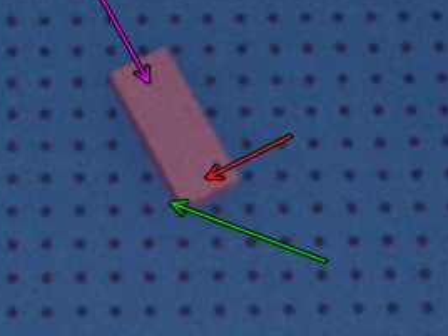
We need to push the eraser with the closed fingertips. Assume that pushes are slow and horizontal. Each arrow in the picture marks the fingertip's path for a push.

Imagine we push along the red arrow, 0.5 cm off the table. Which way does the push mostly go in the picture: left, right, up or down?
left

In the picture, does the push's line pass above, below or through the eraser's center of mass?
Below it

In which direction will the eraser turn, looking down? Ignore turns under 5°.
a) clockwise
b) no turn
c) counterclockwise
a
